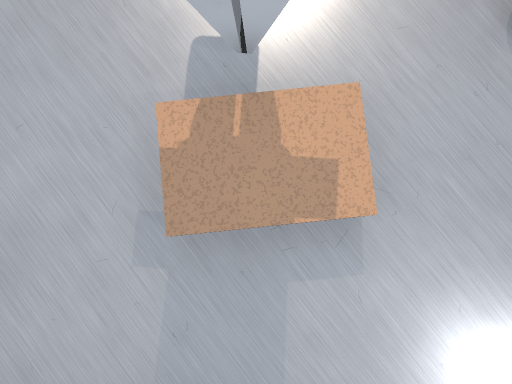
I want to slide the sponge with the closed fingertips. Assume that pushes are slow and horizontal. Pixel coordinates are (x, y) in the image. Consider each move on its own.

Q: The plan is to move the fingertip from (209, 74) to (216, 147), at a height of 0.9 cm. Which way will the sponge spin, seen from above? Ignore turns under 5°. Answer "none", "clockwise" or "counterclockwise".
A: counterclockwise

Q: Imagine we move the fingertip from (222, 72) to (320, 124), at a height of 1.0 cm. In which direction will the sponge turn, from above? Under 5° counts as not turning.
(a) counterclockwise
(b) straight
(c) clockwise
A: c

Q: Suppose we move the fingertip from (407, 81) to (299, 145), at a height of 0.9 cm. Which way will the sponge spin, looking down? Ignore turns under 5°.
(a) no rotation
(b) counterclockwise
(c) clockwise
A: a

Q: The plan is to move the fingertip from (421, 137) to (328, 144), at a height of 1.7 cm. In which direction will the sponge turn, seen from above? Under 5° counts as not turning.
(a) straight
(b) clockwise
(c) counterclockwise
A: a

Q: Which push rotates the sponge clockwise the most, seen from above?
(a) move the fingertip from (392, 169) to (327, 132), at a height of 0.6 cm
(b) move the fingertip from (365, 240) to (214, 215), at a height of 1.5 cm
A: (b)
